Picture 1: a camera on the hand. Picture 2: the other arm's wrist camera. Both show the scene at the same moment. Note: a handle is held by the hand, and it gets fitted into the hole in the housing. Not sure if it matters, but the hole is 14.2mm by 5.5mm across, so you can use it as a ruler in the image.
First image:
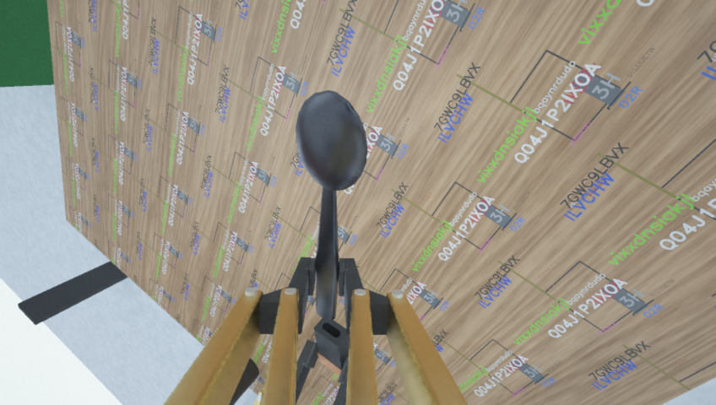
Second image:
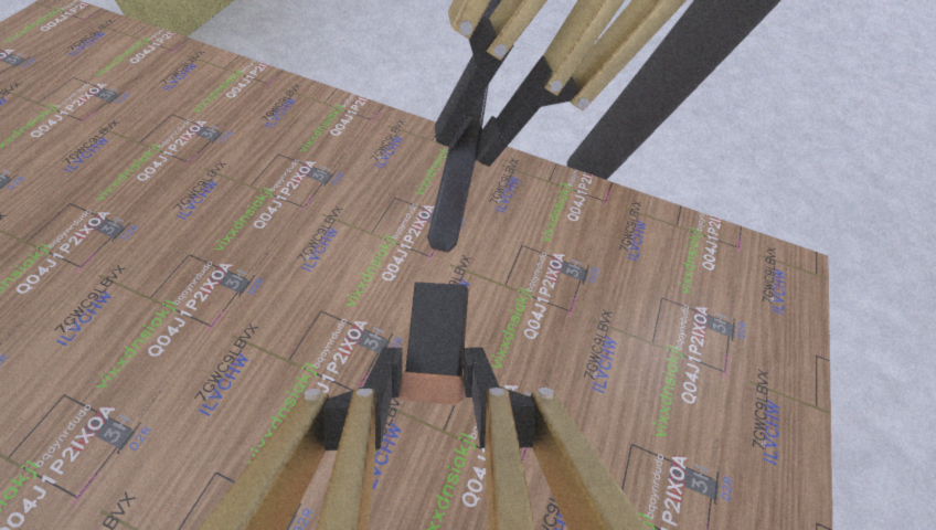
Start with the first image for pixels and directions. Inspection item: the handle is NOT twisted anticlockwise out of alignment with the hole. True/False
False
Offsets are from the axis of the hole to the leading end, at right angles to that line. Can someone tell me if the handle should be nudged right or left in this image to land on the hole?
It should be nudged right.
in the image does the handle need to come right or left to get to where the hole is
right
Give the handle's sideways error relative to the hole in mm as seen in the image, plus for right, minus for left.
-2.1 mm
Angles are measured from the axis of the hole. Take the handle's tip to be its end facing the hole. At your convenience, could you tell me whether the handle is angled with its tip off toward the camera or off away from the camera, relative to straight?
Away
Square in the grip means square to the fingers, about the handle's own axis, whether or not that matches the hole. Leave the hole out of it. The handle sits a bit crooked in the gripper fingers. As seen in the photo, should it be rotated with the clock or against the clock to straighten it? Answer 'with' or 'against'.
against
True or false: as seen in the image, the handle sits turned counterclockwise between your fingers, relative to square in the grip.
False
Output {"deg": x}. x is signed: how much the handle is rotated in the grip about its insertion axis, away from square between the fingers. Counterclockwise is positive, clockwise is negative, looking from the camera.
{"deg": -22}
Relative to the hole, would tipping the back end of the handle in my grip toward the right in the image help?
No
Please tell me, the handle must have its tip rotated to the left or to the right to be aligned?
To the right.
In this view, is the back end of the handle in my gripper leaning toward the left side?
No
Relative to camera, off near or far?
Far
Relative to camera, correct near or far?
Near
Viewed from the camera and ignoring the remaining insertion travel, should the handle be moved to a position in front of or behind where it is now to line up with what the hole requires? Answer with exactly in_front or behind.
in_front
